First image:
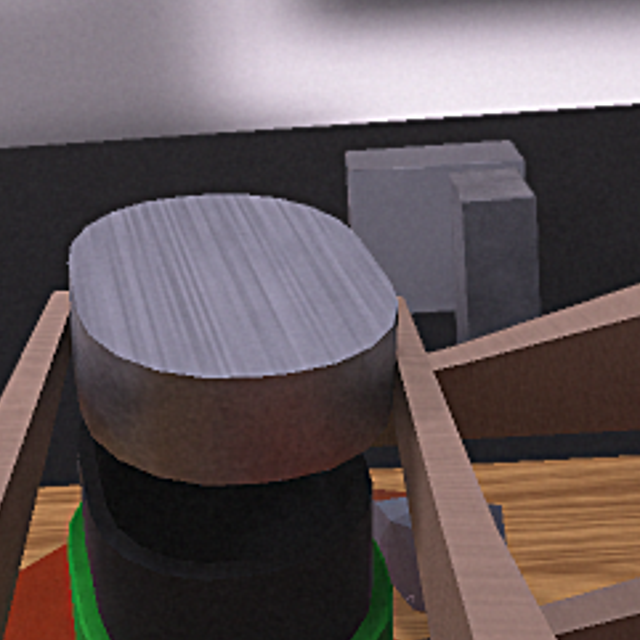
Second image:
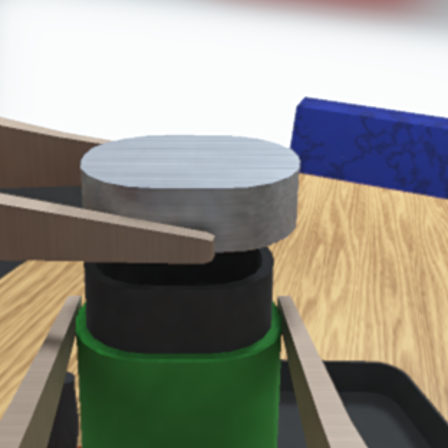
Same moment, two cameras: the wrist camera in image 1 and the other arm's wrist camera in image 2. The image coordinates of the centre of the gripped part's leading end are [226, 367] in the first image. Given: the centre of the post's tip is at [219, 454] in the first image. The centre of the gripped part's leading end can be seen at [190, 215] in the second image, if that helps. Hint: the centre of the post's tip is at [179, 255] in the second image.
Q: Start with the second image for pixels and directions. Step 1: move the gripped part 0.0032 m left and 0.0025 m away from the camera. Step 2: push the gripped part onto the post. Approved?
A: No. Tilt the gripped part's tail end 3° away from the camera, pivoting on its leading end. Then make that move, and guide it straight on.
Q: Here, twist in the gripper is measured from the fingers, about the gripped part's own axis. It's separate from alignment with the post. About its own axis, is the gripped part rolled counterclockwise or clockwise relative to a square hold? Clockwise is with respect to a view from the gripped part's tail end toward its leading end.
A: counterclockwise
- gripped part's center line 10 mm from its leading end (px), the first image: [226, 309]
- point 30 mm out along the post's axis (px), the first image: [210, 280]
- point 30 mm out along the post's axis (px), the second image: [178, 152]
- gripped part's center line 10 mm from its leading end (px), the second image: [190, 180]
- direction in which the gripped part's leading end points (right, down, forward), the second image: [0.01, 0.95, 0.30]
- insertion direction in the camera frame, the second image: [0.00, 0.97, 0.26]
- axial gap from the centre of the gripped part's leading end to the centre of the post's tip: 0.0130 m
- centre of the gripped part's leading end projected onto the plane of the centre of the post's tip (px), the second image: [190, 259]
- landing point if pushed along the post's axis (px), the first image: [229, 439]
